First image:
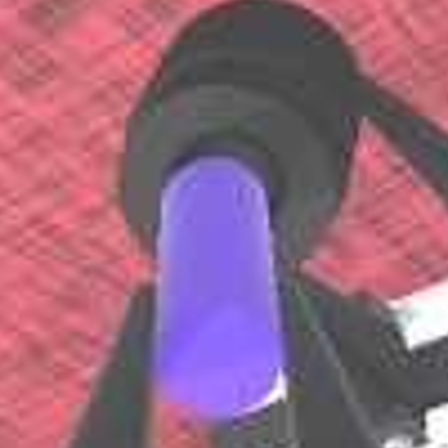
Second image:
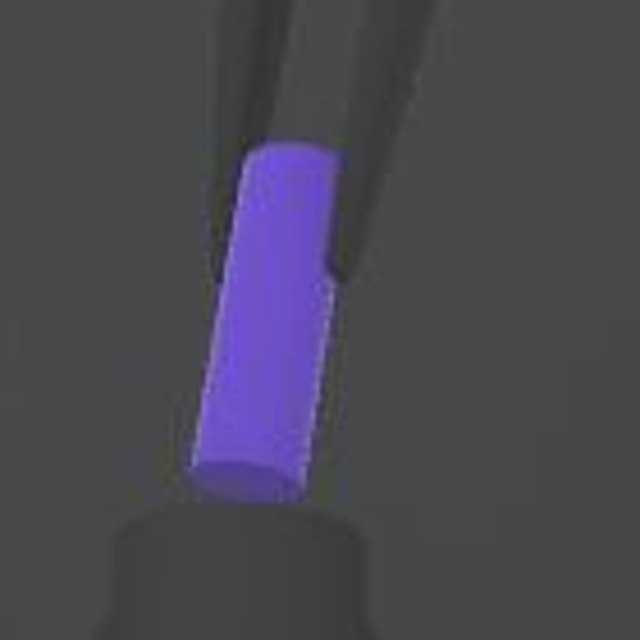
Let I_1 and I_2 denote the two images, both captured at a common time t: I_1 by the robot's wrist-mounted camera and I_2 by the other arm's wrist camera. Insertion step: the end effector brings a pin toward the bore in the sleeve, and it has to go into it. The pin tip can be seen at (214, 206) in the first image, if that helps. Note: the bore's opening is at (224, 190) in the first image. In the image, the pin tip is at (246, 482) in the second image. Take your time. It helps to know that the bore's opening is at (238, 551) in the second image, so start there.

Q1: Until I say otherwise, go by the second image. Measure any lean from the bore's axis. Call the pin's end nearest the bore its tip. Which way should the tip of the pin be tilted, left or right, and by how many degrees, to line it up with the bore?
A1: Right, 8 degrees
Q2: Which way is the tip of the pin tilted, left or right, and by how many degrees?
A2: Left, 8 degrees
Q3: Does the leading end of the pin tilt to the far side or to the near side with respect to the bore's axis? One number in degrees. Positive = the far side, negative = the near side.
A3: +4
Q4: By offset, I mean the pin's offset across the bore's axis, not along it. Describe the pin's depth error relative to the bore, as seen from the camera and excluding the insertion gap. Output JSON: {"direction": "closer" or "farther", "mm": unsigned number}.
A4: {"direction": "farther", "mm": 1.5}
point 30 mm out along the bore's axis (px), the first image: (188, 286)
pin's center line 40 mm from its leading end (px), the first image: (218, 352)
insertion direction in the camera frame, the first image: [0.12, -0.38, 0.92]
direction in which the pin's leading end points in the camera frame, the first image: [-0.04, -0.37, 0.93]
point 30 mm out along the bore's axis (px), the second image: (241, 325)
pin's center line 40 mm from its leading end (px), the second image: (295, 187)
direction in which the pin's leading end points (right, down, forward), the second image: [-0.15, 0.96, -0.25]
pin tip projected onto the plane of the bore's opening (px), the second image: (245, 556)
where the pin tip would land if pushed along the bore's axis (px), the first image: (224, 179)
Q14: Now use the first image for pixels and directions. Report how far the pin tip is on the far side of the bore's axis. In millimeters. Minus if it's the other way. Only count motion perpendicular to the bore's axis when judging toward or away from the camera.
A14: -1.6
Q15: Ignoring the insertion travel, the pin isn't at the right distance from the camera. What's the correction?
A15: Move it farther from the camera.
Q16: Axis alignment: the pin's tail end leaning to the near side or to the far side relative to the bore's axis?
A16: near side
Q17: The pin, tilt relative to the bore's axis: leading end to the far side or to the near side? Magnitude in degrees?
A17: far side, 3 deg
